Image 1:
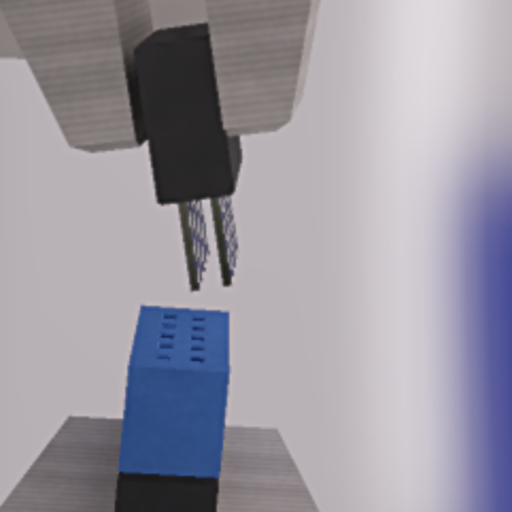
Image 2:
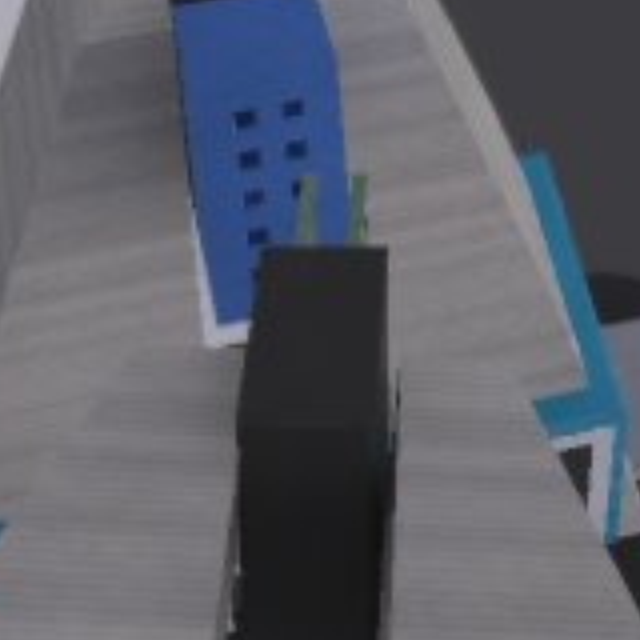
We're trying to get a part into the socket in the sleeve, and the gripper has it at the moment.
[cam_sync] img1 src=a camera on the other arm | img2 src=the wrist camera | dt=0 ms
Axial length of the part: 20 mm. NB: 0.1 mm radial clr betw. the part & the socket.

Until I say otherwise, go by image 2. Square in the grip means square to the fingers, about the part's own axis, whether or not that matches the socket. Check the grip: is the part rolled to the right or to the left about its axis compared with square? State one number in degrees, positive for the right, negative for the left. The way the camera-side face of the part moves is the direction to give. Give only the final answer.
-5
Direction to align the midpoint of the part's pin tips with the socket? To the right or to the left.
left
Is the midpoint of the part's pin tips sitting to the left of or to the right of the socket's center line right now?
right
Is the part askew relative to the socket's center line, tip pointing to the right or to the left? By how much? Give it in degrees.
14° right
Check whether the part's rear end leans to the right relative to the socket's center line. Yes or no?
no
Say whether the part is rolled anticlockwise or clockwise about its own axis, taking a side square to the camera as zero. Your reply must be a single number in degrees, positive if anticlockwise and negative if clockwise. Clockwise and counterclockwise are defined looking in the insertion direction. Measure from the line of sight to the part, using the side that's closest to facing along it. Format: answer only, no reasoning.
6
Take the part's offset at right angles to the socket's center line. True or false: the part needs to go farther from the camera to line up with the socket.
False
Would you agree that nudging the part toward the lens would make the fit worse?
No
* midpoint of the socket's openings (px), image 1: (182, 336)
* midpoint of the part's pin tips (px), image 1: (216, 269)
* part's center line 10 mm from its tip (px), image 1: (198, 150)
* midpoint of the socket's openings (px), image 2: (276, 195)
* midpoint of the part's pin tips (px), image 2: (337, 262)
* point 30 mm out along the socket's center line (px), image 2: (381, 603)
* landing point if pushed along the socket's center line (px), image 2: (318, 195)
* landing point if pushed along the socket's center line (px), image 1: (209, 340)
